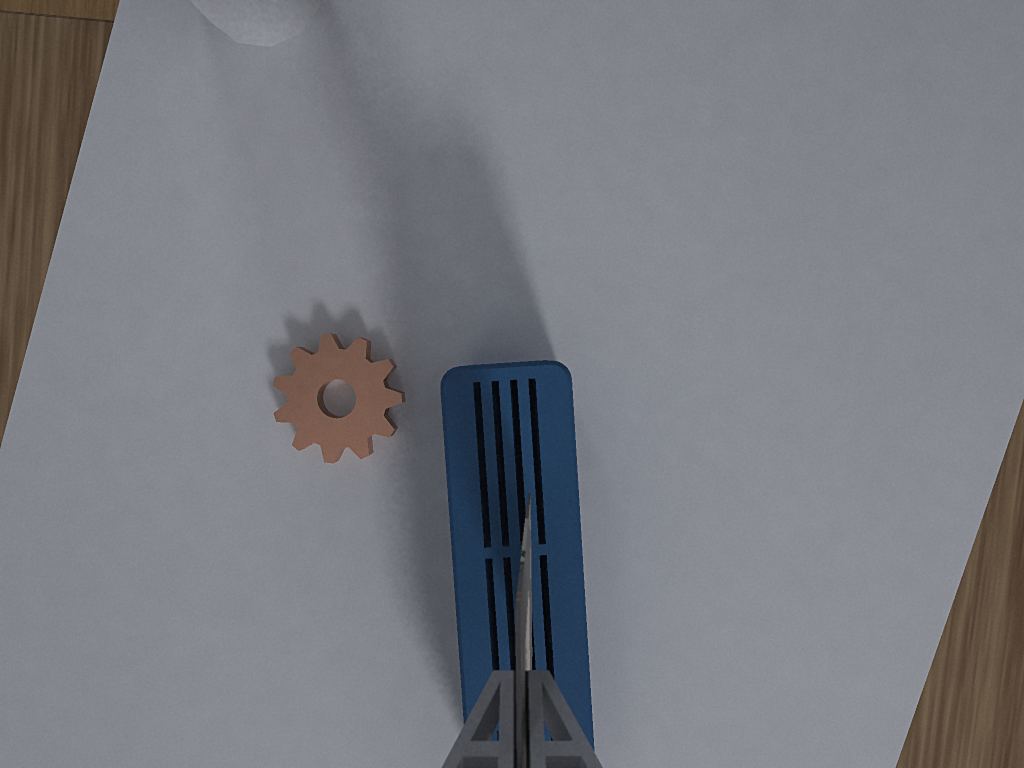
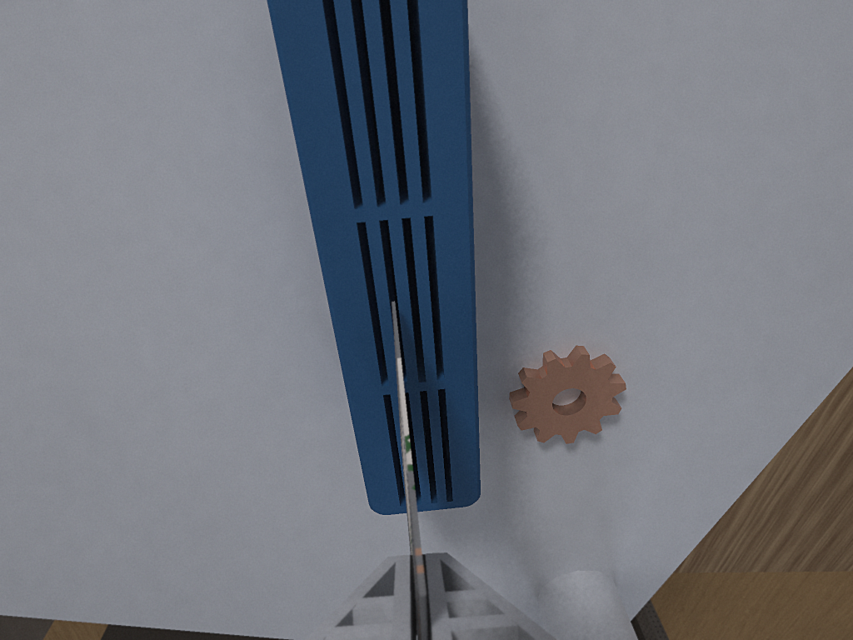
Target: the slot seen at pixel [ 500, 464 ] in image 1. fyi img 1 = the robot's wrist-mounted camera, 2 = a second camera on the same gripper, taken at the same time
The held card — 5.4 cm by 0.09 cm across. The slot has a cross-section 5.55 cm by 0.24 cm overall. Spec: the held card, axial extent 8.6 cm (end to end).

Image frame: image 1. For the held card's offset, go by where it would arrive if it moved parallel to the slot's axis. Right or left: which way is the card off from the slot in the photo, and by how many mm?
Right, 10.6 mm
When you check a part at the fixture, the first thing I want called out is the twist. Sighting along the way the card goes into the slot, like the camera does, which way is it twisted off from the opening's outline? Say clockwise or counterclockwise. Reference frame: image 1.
clockwise
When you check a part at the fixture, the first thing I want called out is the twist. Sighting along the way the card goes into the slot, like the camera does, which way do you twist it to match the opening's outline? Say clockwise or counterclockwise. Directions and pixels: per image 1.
counterclockwise
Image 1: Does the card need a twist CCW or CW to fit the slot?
It needs a 3° twist CCW.
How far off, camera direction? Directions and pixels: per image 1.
35.9 mm too far from the camera.
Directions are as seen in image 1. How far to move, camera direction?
35.9 mm toward the camera.
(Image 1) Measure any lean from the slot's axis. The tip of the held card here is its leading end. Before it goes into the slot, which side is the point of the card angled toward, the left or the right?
It's angled toward the right.
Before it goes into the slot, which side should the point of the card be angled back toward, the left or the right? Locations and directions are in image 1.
It should be angled back toward the left.
